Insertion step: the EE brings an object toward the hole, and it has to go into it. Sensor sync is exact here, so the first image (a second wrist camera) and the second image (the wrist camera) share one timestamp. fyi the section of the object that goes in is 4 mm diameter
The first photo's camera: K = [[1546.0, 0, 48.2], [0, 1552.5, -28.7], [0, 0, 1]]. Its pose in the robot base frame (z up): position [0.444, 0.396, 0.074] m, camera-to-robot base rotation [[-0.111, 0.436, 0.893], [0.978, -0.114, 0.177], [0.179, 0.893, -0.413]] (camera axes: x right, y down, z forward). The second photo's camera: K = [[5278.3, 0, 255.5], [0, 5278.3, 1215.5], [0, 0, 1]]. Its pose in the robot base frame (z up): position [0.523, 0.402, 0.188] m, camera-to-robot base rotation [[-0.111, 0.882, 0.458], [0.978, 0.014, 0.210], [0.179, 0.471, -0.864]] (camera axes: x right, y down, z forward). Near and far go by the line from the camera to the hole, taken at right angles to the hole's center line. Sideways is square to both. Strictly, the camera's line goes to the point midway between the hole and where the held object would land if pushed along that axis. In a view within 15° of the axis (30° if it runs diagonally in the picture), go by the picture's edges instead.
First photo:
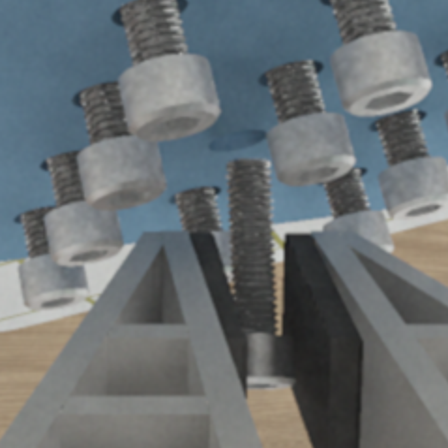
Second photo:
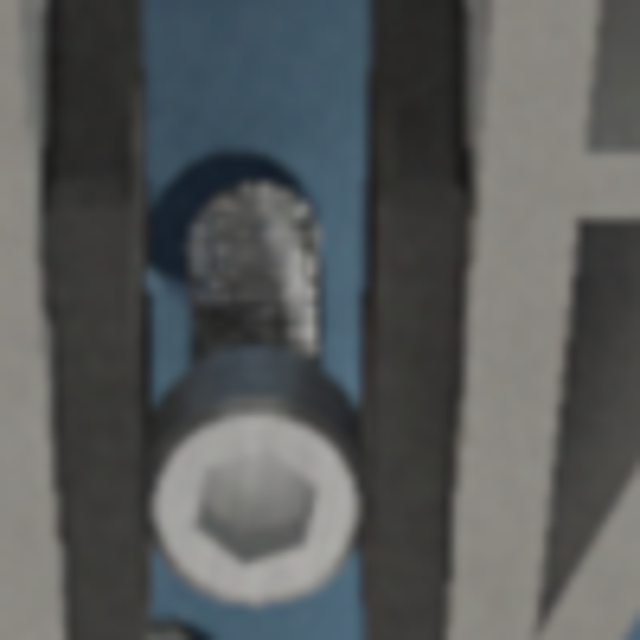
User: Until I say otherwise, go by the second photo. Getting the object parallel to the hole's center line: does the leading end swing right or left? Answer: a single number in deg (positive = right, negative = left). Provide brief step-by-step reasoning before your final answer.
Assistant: Leading end at x=255, y=243
10 mm back along its center line: x=255, y=376
If it were straight, that would be at x=318, y=352
The difference has a component of 66.2 px left
At about 35.01 px/mm, that's 66.2 / 35.01 = 1.9 mm
Its back end leans asin(1.9 / 10) = 11° that way, so its leading end points right
So: -11
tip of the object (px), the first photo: x=248, y=162
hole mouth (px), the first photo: x=238, y=140
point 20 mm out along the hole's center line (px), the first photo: x=293, y=368
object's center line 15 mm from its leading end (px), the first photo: x=256, y=338
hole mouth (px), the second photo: x=232, y=234
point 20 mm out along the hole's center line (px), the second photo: x=360, y=460
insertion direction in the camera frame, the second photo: [-0.18, -0.47, 0.86]
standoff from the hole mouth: 2.2 mm
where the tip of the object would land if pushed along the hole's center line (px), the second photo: x=242, y=220
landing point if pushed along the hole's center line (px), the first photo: x=242, y=138
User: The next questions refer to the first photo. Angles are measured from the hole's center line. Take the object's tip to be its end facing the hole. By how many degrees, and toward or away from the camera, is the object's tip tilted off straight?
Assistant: 2 degrees, toward the camera.
